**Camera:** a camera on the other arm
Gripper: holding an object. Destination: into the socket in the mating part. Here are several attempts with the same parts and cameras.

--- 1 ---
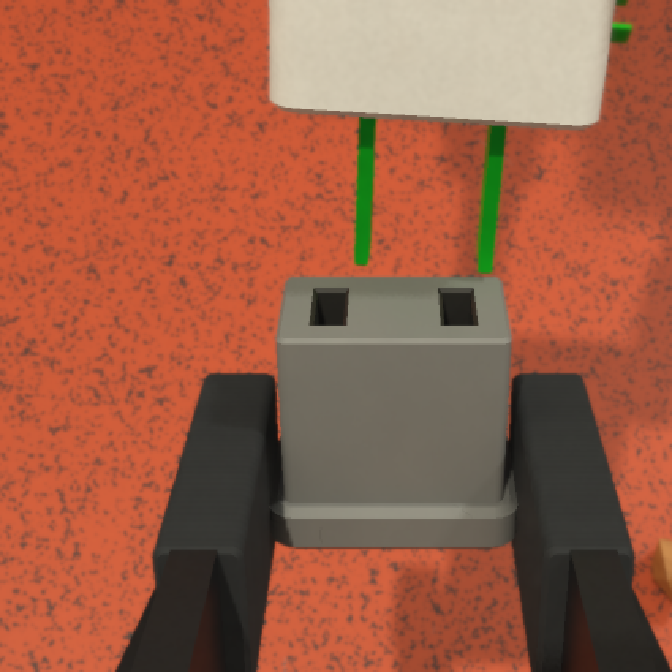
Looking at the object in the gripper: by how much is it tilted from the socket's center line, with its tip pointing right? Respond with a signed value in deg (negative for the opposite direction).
-3
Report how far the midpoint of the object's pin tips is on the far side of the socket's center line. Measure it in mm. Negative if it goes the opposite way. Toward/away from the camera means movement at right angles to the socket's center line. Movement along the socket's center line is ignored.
9
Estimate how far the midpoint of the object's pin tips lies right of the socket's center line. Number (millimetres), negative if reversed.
3
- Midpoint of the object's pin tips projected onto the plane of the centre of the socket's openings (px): (423, 268)

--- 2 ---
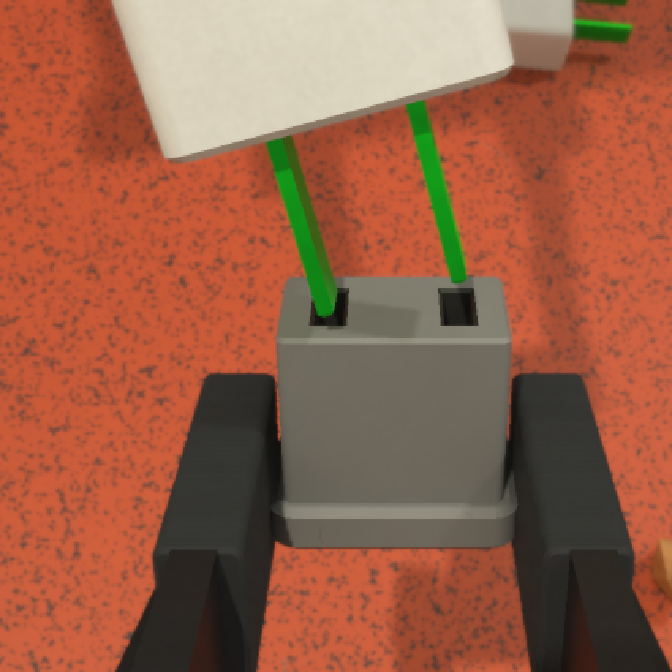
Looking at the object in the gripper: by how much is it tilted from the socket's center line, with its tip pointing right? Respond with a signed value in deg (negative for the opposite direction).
15
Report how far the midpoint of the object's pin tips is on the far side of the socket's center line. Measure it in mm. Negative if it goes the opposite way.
-5
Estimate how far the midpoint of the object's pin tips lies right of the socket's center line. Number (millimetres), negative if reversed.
0
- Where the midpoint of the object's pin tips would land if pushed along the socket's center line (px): (393, 330)

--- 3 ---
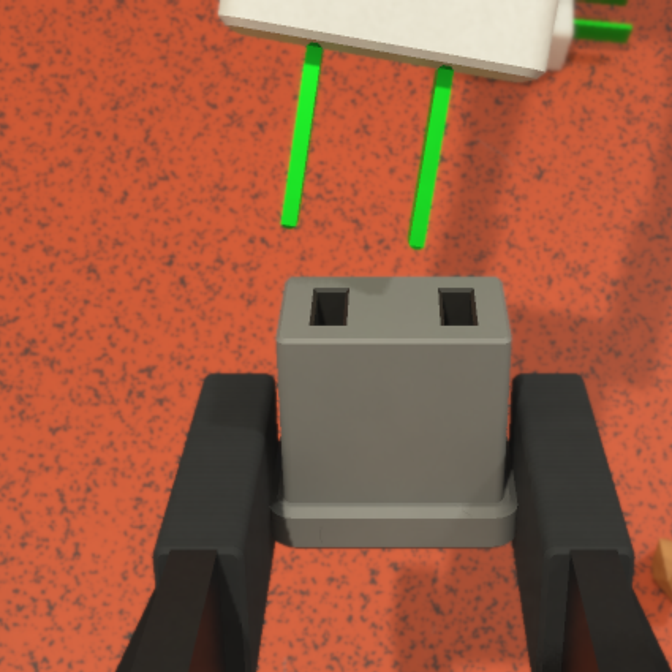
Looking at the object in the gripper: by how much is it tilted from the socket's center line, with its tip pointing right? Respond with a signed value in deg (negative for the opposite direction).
-10
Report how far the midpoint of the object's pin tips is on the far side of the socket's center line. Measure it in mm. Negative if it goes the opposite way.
5
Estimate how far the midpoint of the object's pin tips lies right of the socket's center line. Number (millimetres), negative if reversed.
-4
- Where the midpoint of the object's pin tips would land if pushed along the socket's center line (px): (353, 285)

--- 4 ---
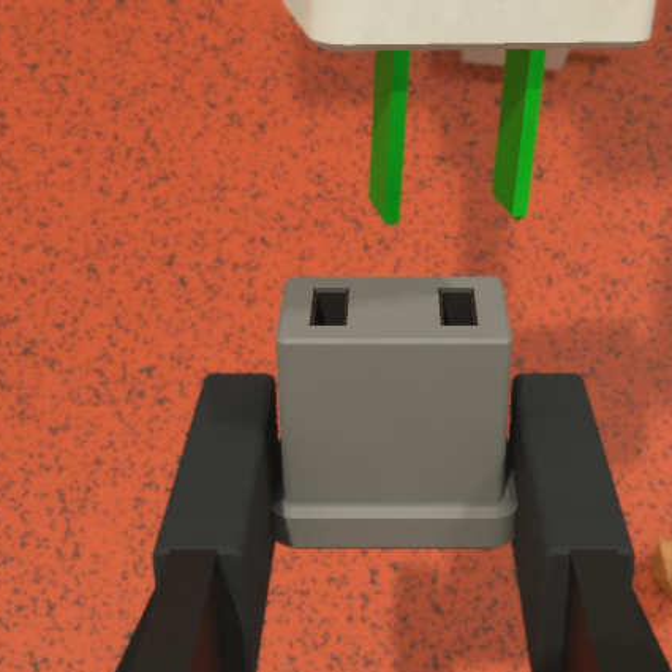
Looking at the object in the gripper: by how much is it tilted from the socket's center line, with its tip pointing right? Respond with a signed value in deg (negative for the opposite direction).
-3
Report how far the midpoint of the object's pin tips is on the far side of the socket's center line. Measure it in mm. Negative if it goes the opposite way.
2
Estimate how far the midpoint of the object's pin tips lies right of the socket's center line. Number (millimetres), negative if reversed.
5
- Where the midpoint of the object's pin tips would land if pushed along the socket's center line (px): (444, 295)

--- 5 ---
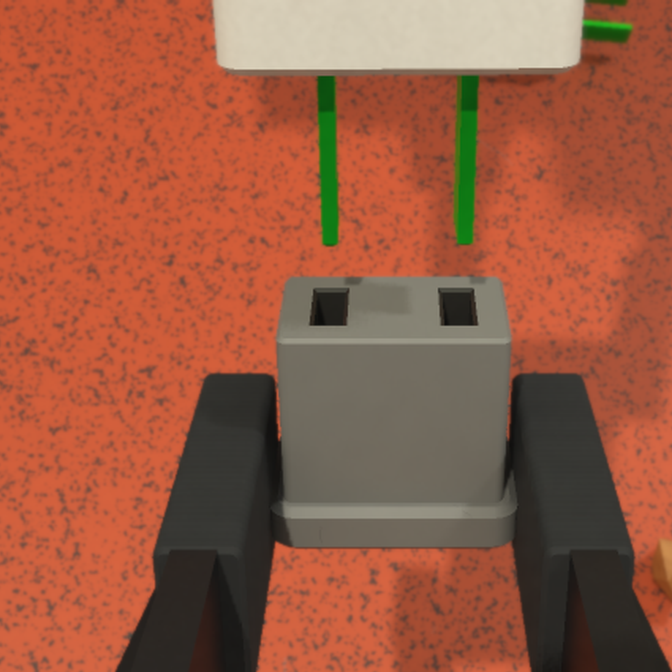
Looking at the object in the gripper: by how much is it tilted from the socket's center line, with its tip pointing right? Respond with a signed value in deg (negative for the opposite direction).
0
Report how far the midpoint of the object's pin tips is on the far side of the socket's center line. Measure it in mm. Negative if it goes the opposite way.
0
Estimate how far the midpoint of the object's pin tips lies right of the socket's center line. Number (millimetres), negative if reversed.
0
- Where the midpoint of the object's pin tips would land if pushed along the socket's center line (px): (396, 306)

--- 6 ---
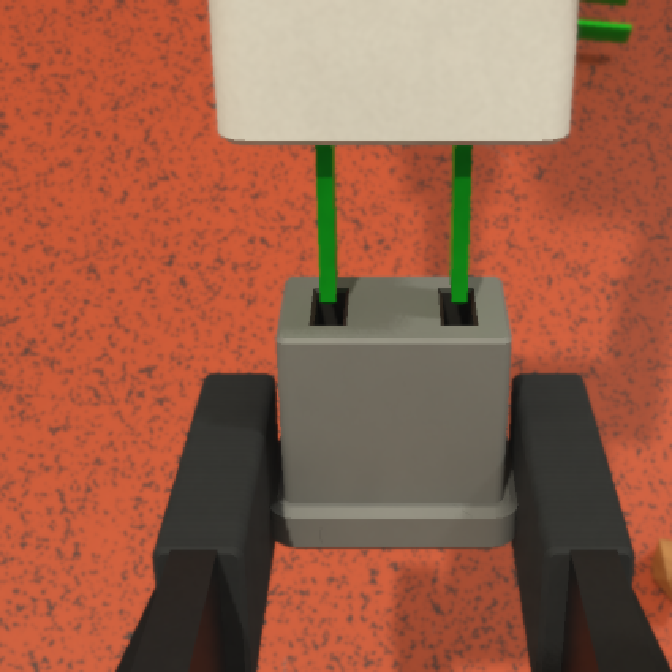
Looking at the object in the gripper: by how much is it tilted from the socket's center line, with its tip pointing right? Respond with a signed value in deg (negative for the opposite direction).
0
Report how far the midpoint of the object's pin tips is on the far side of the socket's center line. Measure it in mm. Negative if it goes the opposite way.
0
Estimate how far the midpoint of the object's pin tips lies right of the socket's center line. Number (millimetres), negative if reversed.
0
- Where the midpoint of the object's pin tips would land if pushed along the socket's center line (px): (393, 305)
